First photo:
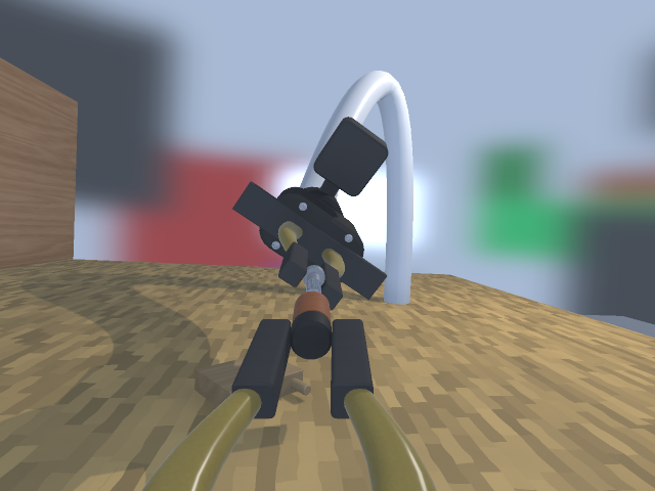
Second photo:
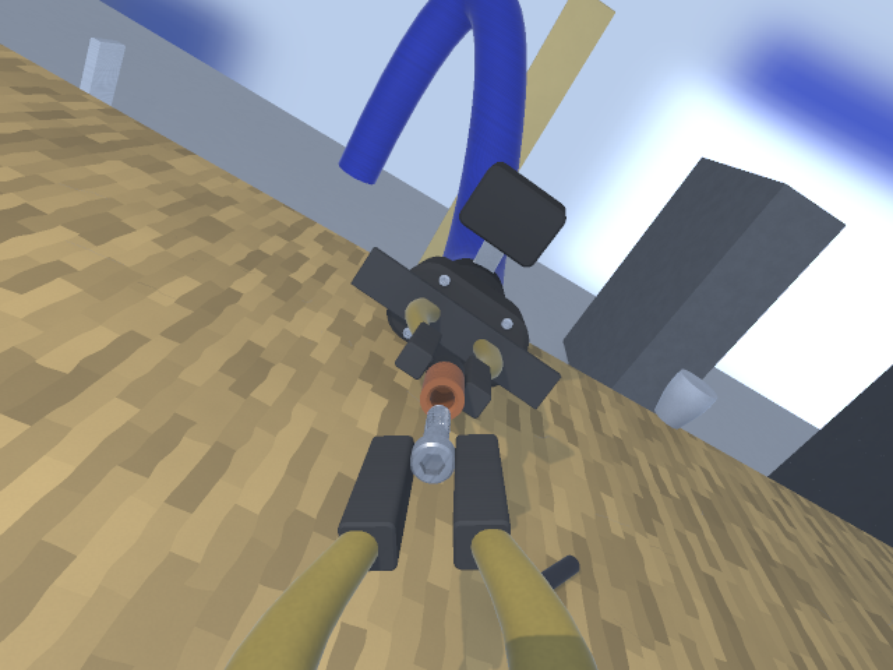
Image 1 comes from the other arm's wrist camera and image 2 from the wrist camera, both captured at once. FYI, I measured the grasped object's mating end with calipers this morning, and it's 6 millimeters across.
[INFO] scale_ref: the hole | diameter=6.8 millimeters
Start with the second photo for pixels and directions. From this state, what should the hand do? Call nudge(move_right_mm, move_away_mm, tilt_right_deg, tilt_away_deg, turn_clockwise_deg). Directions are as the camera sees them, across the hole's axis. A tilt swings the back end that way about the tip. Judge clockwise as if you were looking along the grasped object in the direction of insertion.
nudge(0.3, 0.1, 0, 0, 0)
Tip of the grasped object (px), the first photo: (313, 296)
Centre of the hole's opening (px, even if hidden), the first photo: (312, 307)
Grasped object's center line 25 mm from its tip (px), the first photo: (314, 275)
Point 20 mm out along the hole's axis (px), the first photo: (312, 287)
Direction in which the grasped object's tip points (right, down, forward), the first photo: [0.05, 0.23, -0.97]
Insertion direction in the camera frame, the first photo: [0.05, 0.23, -0.97]
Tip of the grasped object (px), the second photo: (439, 415)
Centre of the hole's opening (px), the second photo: (442, 400)
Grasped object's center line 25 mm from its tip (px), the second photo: (432, 464)
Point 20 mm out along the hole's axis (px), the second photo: (438, 431)
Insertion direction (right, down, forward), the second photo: [0.01, -0.24, 0.97]
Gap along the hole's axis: 11 mm
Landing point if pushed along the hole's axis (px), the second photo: (441, 399)
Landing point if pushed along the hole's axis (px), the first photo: (313, 307)
